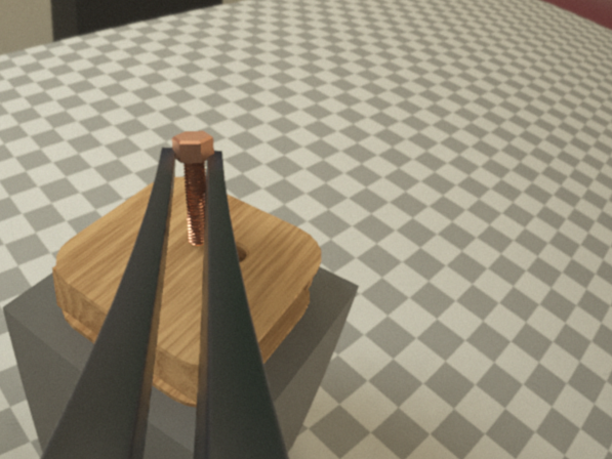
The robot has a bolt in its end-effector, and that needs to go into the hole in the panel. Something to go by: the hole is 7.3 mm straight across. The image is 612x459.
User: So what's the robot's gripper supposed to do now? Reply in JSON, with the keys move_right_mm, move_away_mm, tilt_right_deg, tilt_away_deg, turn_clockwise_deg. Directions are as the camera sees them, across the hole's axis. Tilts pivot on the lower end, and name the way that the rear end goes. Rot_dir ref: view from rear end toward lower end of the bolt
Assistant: {"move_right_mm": 9.8, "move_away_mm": -0.7, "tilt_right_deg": 8, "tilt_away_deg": -13, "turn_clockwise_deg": 0}

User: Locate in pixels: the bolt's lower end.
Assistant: (199, 240)

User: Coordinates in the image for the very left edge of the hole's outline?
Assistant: (220, 250)

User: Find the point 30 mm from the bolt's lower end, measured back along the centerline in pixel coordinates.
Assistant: (192, 137)

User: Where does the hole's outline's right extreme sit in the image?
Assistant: (246, 253)

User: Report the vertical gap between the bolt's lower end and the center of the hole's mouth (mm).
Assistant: 2.1 mm

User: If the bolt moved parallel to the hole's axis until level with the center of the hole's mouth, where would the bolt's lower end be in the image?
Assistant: (198, 246)

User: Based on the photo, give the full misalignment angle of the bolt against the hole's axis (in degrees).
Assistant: 16 degrees
